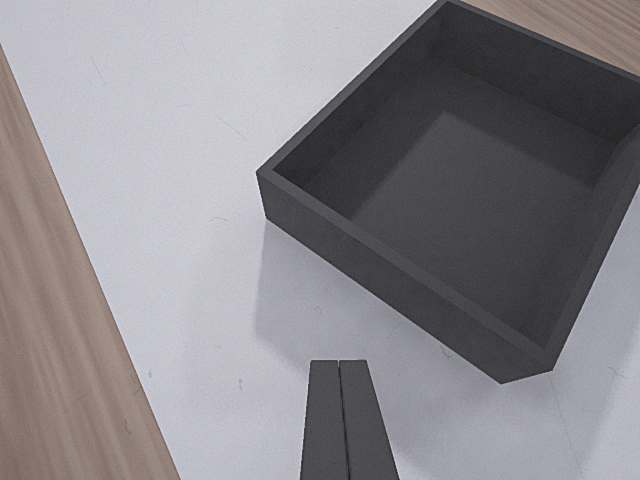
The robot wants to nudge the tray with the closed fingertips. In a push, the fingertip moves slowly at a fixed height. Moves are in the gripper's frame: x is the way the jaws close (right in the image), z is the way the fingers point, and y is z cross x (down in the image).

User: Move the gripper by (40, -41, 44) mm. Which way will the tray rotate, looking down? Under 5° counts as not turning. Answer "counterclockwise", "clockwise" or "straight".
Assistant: straight

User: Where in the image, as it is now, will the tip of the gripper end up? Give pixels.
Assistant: (438, 206)

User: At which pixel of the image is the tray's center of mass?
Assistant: (463, 166)

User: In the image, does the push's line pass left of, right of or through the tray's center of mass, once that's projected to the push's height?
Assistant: Through it

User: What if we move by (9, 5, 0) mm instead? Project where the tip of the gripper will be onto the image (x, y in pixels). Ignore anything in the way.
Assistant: (366, 389)
